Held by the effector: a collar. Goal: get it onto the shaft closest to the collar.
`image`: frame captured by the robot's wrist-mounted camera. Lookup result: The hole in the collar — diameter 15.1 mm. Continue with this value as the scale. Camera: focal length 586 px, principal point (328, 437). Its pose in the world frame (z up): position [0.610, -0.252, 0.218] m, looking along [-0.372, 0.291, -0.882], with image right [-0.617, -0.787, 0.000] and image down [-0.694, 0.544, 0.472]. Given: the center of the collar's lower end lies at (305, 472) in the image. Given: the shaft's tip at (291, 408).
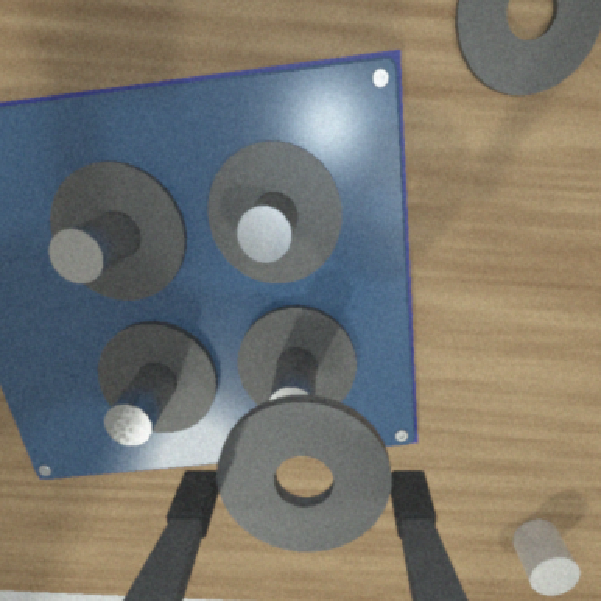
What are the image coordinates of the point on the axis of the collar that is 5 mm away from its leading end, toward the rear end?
(303, 482)
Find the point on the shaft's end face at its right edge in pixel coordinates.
(314, 411)
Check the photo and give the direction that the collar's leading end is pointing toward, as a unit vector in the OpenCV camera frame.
[0.04, -0.46, 0.89]
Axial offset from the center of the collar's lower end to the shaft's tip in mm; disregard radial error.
37.8 mm
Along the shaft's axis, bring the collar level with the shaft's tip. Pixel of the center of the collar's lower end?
(309, 409)
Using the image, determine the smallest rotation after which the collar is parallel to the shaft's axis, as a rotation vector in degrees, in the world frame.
[1, -2, 0]
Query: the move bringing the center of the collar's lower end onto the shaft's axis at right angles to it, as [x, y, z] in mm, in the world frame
[3.6, 4.4, 0.0]
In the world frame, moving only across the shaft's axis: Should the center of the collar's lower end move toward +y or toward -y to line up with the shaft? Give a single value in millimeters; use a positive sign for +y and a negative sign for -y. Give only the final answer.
4.4
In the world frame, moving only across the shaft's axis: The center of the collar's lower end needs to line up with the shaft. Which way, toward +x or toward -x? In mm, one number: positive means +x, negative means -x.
3.6
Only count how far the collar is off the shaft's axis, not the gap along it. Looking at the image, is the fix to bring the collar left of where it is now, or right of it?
The fix is to bring it left.
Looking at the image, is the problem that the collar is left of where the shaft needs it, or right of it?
It's right of it.
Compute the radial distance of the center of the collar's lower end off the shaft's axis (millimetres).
5.6
